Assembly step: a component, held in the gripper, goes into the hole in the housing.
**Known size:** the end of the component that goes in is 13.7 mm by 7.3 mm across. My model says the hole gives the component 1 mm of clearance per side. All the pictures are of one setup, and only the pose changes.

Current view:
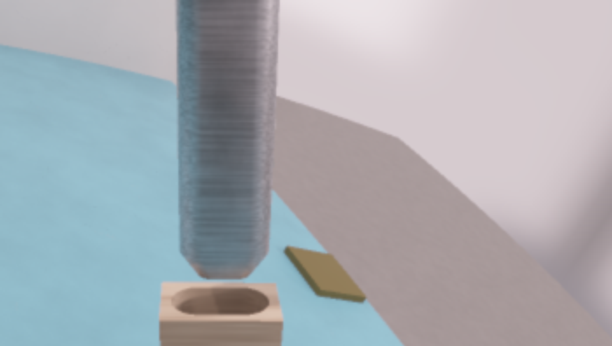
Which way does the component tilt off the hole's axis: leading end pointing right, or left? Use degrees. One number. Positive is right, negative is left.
0.2
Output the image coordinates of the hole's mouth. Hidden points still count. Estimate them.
[220, 300]

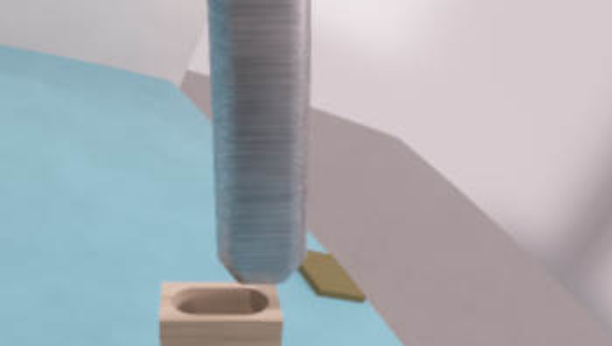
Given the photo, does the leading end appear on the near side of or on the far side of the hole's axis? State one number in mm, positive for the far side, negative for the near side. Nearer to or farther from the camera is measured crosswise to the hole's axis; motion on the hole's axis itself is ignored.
-0.5
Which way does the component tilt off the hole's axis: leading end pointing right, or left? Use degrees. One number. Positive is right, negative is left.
2.6
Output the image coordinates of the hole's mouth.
[220, 300]

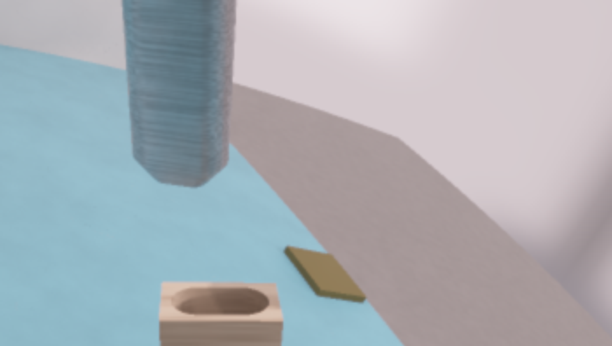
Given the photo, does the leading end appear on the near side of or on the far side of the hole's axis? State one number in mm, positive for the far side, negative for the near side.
-0.3
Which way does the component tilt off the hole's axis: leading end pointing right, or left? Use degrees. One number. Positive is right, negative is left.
-0.6
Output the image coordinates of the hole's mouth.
[220, 300]

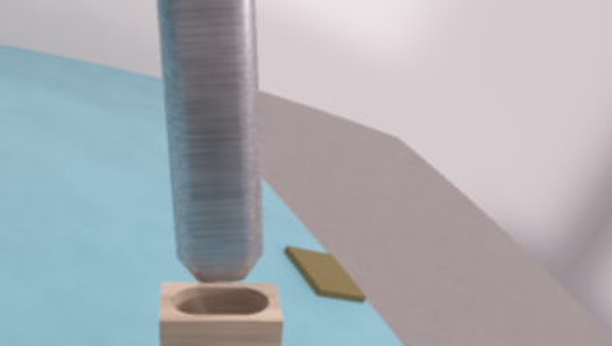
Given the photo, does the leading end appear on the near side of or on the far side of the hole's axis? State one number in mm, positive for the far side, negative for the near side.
2.1
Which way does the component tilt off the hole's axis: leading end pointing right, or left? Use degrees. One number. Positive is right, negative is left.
3.7
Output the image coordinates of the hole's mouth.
[220, 300]

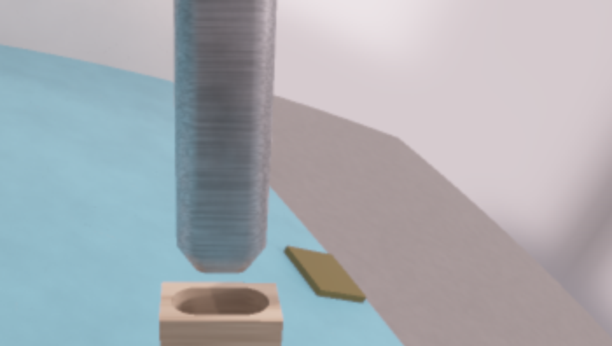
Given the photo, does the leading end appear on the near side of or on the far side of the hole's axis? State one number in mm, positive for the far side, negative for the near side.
0.0
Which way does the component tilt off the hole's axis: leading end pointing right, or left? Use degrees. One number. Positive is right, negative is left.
0.0
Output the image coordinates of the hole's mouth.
[220, 300]

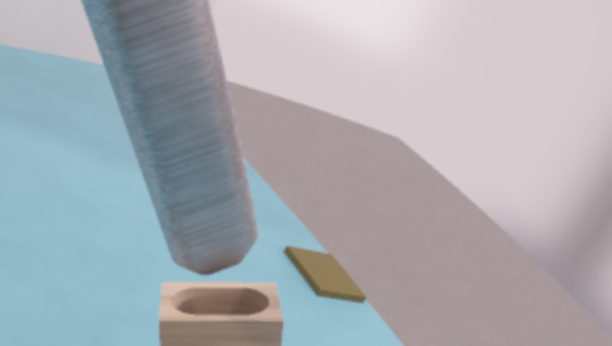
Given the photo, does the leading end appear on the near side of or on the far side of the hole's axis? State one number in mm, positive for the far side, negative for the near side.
-0.5
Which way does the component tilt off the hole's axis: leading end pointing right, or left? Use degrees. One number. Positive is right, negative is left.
11.0
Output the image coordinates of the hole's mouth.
[220, 300]

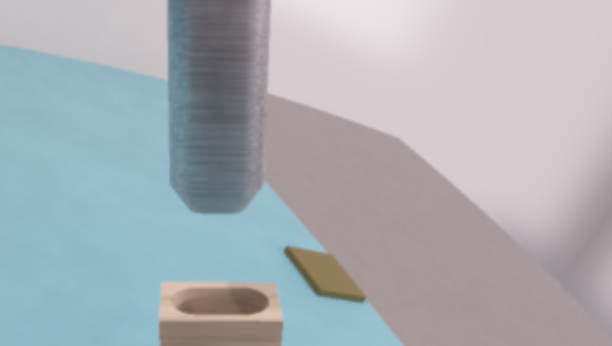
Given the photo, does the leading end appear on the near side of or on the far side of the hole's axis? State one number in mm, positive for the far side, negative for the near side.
-0.1
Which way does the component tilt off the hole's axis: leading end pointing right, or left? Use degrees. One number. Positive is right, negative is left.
0.0
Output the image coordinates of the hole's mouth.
[220, 300]

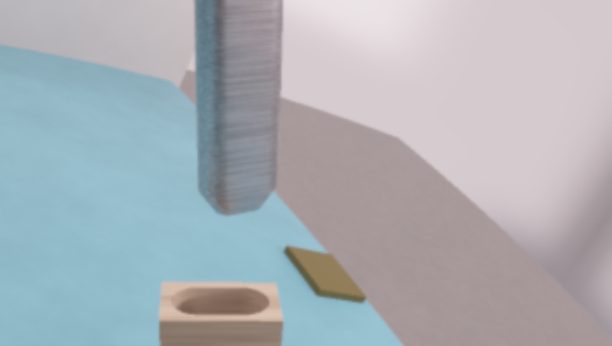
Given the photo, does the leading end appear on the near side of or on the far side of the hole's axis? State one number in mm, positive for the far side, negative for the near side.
13.3
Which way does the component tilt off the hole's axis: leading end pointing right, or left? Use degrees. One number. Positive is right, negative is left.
1.0
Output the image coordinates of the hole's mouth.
[220, 300]
